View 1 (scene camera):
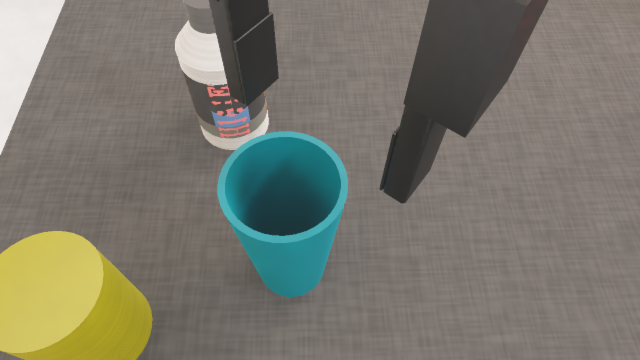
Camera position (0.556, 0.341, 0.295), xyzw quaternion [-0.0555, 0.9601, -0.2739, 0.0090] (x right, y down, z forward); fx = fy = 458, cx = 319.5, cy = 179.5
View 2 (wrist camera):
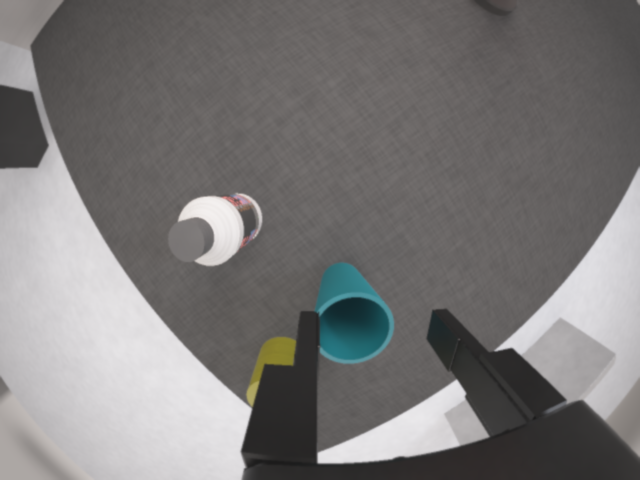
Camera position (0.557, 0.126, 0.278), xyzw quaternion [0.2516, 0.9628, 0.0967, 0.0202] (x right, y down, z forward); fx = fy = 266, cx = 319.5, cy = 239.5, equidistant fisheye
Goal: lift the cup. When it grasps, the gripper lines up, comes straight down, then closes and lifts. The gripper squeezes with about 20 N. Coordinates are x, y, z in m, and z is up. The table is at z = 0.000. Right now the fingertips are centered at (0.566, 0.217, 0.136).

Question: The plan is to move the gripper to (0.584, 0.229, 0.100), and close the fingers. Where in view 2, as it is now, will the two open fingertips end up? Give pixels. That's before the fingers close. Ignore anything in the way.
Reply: (305, 325) and (396, 325)

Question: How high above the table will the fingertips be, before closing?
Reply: 0.100 m

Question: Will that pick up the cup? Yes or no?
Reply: Yes
